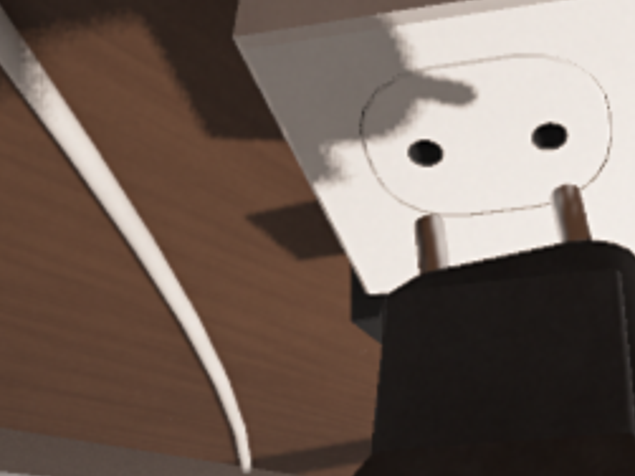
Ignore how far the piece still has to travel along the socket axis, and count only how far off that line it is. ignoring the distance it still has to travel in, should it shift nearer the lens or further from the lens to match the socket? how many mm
further from the lens, 4.6 mm
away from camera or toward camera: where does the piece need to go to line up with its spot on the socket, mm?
away from camera, 4.6 mm
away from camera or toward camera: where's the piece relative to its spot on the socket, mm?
toward camera, 4.6 mm
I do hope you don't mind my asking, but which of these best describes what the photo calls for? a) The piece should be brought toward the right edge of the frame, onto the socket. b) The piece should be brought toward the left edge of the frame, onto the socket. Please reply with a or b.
b
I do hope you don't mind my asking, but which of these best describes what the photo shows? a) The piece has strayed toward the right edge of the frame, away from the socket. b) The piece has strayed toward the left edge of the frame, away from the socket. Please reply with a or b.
a
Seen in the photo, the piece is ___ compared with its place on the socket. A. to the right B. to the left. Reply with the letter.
A
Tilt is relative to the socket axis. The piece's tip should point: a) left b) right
b
